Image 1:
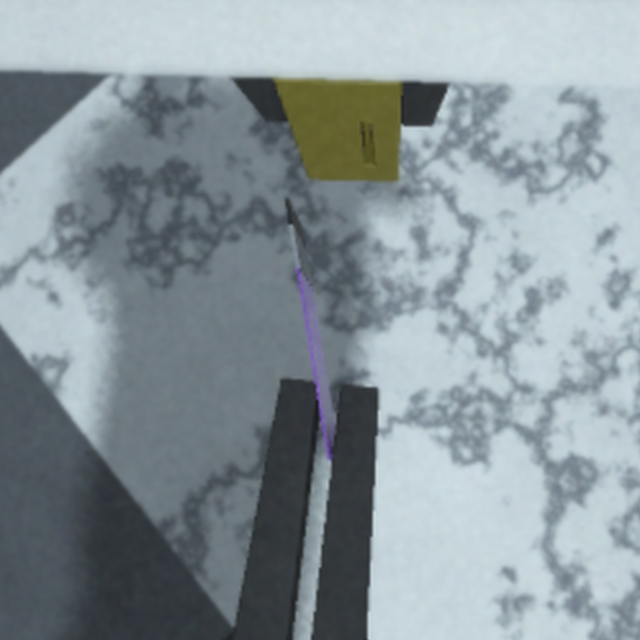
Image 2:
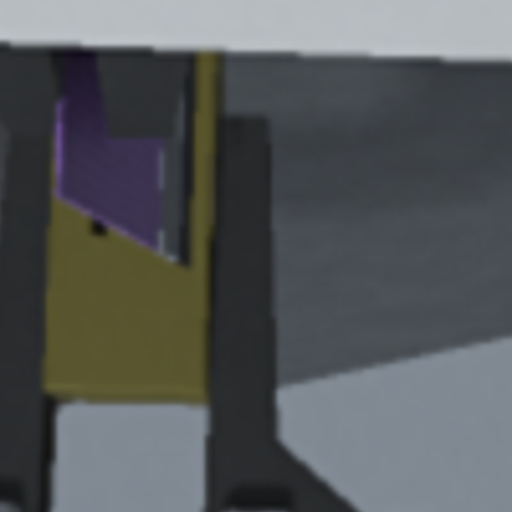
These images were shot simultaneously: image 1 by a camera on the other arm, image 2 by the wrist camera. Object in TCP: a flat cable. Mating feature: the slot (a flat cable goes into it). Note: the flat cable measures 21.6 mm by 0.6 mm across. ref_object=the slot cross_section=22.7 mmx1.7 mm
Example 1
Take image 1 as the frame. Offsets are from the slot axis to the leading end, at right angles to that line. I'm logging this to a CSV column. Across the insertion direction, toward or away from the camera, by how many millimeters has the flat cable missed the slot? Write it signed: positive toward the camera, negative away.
5.2
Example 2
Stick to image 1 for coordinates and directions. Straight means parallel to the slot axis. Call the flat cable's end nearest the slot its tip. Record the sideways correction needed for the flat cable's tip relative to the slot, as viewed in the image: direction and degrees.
Right, 12°
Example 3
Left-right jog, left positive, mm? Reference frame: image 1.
-10.9 mm
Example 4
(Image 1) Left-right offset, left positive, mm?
10.9 mm
